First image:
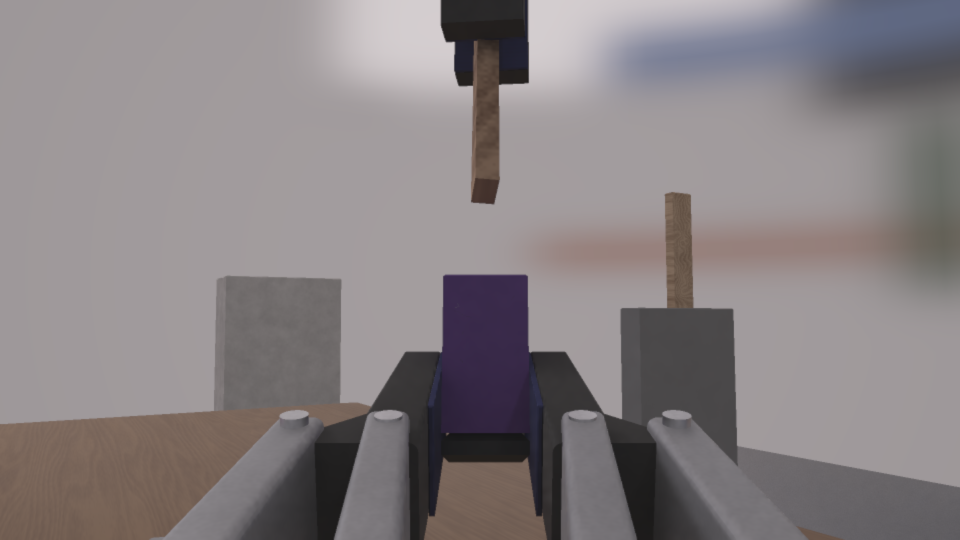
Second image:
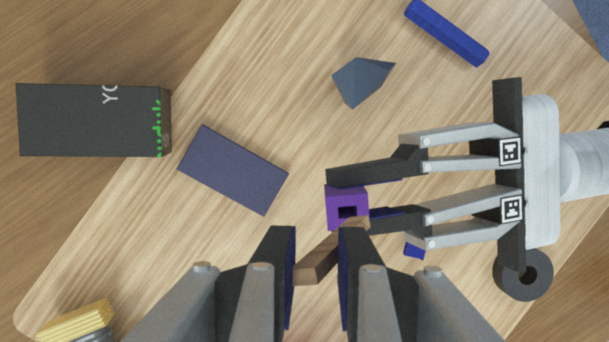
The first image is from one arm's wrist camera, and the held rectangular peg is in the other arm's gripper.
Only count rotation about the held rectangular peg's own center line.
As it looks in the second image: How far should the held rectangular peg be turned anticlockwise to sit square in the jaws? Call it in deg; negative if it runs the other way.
-13

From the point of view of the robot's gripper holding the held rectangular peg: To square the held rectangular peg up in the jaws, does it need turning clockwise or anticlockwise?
clockwise

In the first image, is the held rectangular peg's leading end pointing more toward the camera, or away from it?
toward
